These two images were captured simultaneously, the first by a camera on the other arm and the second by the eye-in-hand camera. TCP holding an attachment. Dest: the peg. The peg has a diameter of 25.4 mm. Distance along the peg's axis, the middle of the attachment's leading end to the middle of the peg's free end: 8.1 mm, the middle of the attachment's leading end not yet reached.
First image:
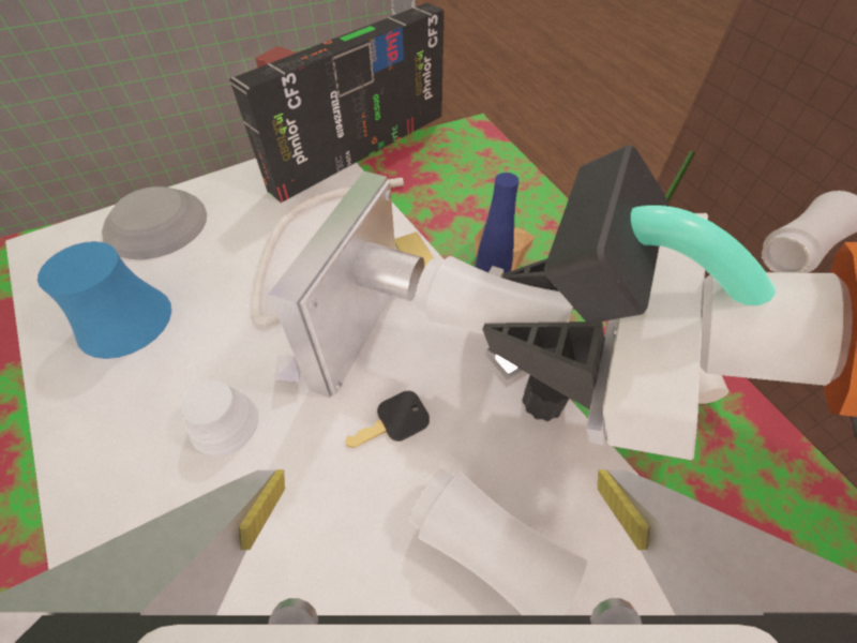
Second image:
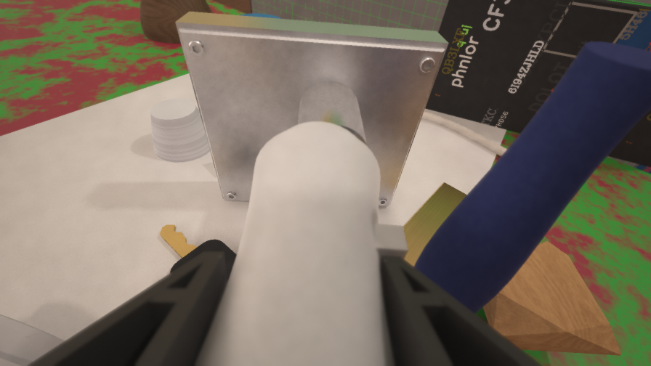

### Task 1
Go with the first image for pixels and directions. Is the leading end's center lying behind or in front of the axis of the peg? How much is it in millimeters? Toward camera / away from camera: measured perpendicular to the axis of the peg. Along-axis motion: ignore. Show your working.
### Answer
The first image: leading end at (426, 285), peg at (416, 279)
The second image: leading end at (318, 163), peg at (331, 156)
Let g be the gap along the axis, d the offset away from the first image's camera, and s the offset downward in the first image
s ≈ 1.4 mm
In the first image it looks 6.3 mm out along the axis: 0.96 g + 0.27 d = 6.3
In the second image it looks -4.0 mm across the axis (right is positive): 0.53 d - 0.85 s = -4.0
Solving: g = 8.1 mm, d = -5.3 mm
Final answer: In front, 5.3 mm
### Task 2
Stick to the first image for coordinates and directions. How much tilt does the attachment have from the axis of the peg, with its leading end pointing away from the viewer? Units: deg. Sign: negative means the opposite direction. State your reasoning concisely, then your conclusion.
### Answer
If it were straight, the attachment would be seen about 76° from end-on
It's seen about 72° from end-on
Its rear end leans 76 - 72 = 4° toward the viewer, so its leading end points away from the viewer
Final answer: 4
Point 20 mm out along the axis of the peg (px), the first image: (450, 289)
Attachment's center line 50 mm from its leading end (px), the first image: (516, 314)
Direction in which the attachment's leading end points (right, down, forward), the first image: [-0.91, -0.32, 0.28]
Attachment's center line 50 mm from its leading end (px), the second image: (301, 331)
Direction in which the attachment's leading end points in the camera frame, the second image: [0.04, -0.67, 0.74]
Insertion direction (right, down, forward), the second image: [-0.02, -0.70, 0.72]
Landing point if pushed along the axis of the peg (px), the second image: (318, 147)
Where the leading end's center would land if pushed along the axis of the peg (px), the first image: (413, 280)
